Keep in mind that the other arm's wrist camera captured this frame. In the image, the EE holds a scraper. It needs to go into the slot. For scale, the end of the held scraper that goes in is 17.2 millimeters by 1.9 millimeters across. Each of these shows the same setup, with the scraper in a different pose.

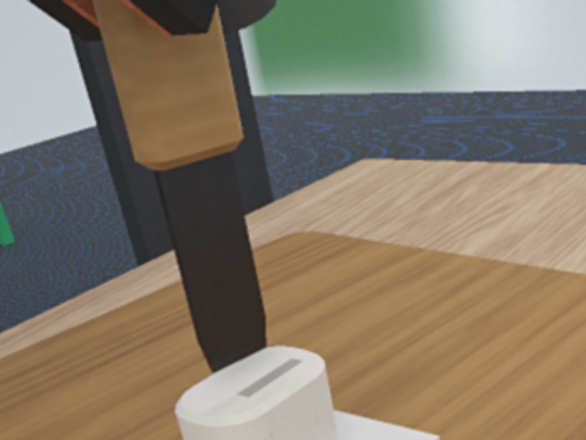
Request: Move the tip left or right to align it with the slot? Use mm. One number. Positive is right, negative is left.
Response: 6.0

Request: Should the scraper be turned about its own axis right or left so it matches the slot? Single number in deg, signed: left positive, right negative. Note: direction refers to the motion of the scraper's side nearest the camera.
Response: -10
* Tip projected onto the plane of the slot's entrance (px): (246, 385)

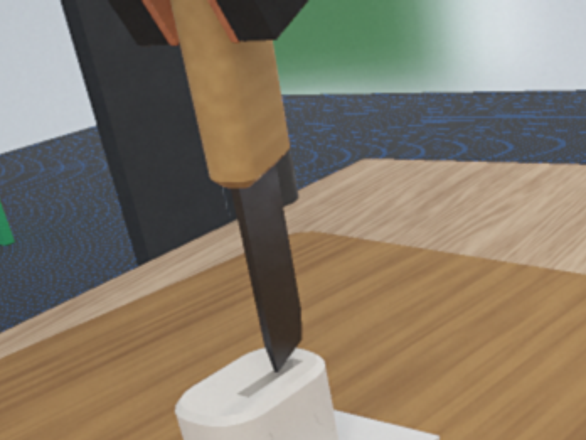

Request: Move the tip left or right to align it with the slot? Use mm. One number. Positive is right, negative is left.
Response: -5.1

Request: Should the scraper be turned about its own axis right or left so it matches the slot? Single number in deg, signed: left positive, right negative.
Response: 17
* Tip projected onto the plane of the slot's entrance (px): (290, 364)

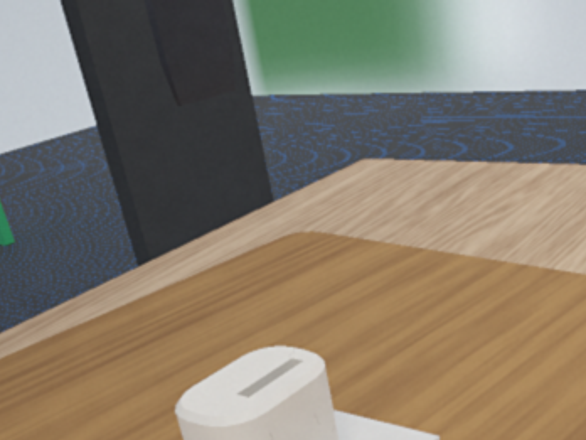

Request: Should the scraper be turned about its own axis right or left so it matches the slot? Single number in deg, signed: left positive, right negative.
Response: 0
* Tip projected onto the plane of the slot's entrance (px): (271, 377)
